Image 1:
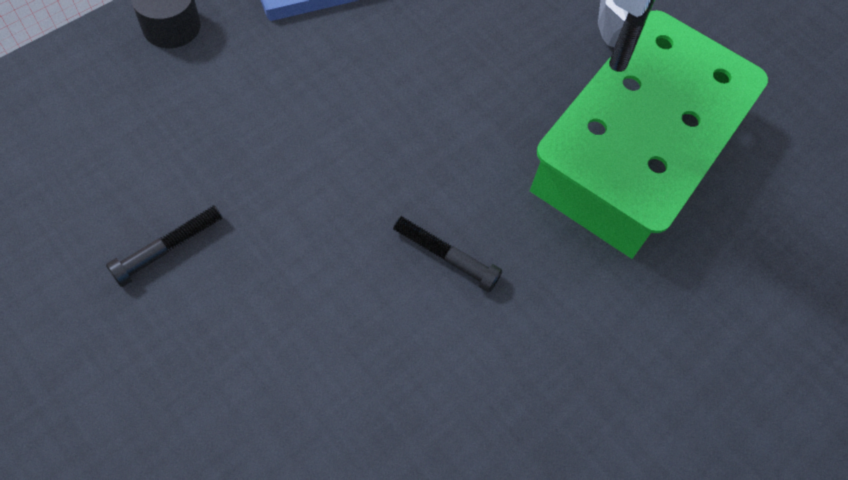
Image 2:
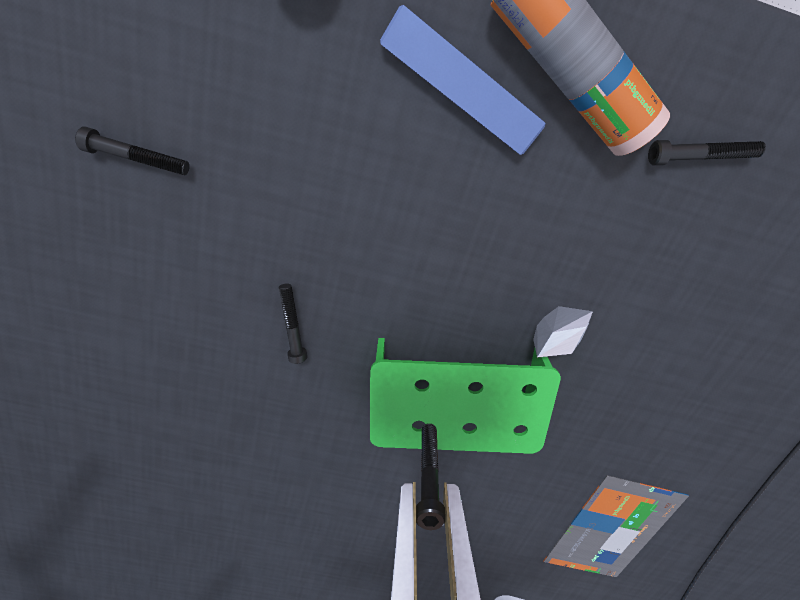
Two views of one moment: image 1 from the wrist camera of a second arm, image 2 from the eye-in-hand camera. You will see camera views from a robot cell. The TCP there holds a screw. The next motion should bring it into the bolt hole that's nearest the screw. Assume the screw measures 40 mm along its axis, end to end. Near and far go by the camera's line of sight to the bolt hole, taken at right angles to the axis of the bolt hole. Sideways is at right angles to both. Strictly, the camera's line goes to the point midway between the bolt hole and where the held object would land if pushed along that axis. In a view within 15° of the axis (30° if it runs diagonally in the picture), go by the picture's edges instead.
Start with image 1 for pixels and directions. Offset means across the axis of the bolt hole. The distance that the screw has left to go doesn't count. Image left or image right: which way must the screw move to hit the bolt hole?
Image right

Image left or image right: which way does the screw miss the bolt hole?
Image left

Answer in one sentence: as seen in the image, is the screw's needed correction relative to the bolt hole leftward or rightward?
Its needed correction is rightward.

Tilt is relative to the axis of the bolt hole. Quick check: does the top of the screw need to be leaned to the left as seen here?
No.

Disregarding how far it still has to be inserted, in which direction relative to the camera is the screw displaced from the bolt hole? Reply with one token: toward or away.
away
